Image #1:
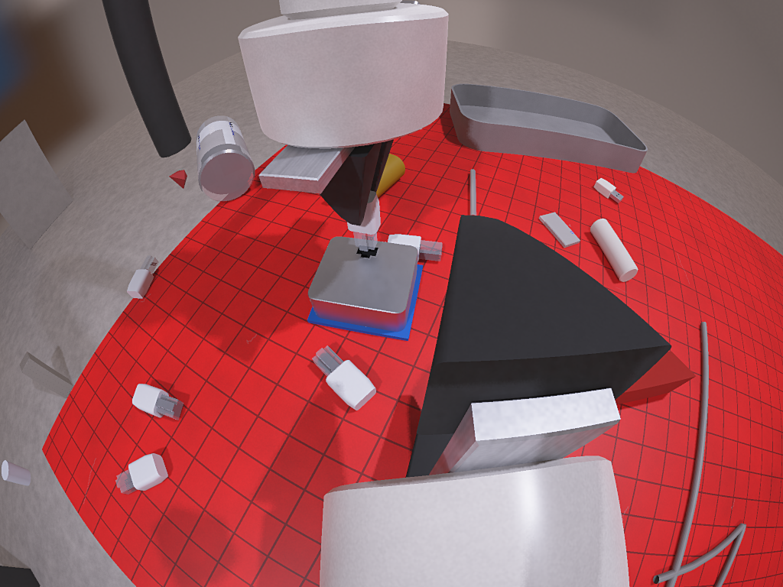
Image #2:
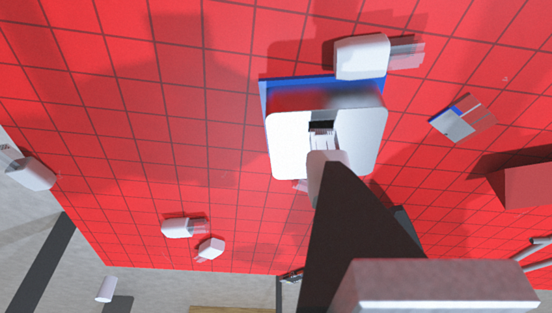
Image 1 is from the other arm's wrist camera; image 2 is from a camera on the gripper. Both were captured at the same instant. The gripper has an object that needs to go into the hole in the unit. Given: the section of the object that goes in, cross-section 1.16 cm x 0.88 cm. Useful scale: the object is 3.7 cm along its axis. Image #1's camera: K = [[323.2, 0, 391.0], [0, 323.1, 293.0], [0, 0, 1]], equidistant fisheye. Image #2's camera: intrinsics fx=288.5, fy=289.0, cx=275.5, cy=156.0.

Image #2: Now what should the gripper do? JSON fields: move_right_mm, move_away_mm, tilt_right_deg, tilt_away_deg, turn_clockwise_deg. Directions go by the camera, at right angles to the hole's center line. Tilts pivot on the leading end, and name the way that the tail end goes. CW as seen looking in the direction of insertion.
{"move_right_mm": 0.1, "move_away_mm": 0.1, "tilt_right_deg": 0, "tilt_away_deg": 0, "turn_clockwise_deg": -4}
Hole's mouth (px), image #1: (367, 250)
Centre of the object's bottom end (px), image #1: (366, 244)
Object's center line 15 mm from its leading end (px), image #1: (364, 226)
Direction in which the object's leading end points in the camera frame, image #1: [0.02, 0.57, 0.82]
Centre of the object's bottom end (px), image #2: (322, 133)
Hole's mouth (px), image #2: (320, 125)
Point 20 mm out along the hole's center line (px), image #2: (325, 157)
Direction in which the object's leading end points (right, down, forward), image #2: [0.00, -0.74, 0.67]
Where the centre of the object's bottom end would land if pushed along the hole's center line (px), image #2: (320, 125)
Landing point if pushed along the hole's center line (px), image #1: (367, 250)
